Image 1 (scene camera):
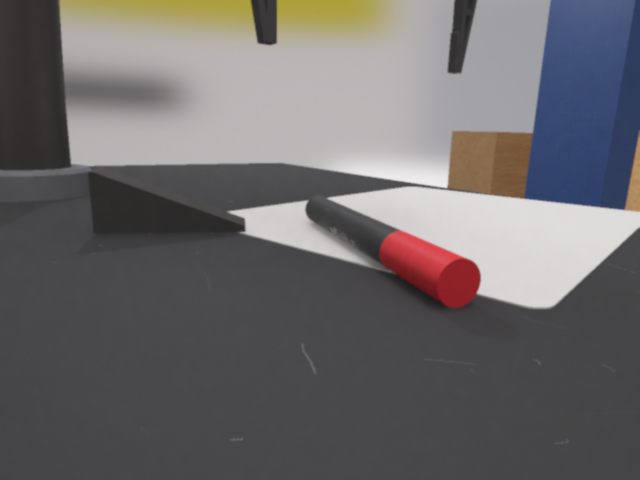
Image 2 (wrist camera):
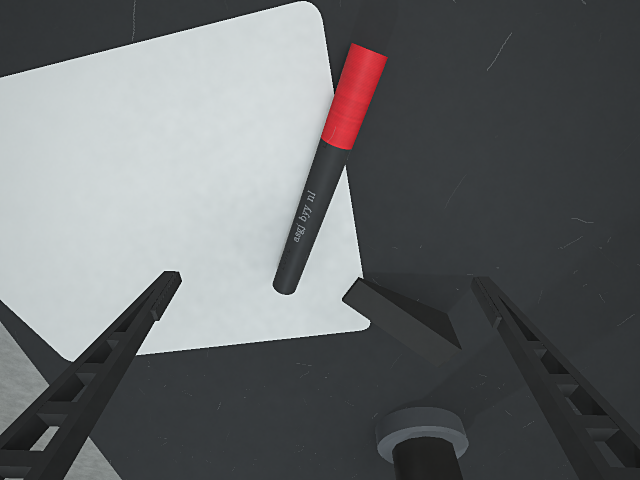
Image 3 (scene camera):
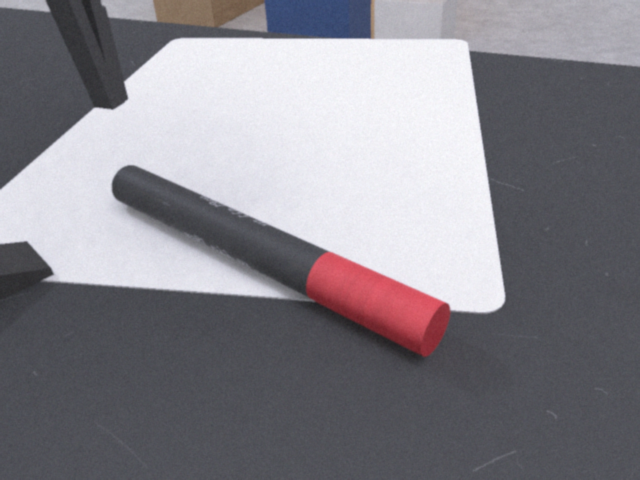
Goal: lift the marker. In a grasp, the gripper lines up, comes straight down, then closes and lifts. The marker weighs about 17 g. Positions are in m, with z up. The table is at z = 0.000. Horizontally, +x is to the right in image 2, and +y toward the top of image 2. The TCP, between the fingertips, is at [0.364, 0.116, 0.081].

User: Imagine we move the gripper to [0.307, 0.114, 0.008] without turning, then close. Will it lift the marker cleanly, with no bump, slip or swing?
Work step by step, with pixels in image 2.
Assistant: Open fingertips: [131, 187] and [308, 189]
Their height above the table: 0.008 m
Way in: a finger hits the marker at [317, 199].
Answer: No
